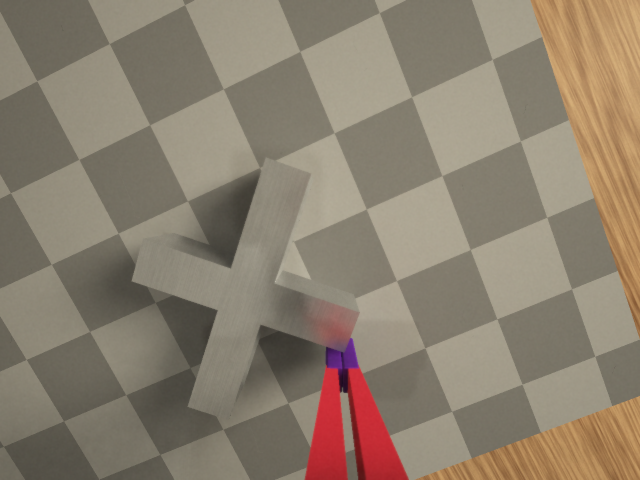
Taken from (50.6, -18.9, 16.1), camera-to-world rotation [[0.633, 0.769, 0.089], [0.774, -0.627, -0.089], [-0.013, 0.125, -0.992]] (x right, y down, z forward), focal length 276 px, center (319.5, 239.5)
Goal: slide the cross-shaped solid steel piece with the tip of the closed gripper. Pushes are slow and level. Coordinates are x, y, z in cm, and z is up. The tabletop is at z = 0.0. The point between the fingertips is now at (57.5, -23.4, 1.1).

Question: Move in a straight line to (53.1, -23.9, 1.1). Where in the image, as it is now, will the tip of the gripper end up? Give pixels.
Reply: (283, 295)

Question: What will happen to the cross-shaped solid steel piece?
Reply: It slides, and turns counterclockwise by about 20° (seen from above).
